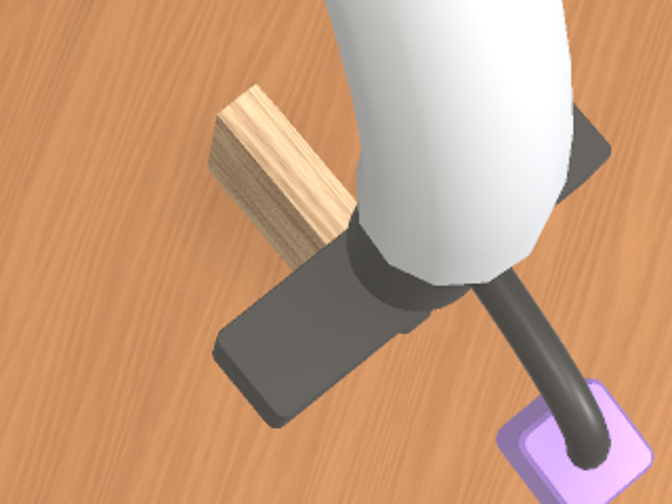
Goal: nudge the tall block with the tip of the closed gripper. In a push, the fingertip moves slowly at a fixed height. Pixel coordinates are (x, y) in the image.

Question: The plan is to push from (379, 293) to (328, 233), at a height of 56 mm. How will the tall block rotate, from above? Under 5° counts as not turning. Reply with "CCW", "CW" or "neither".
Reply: neither
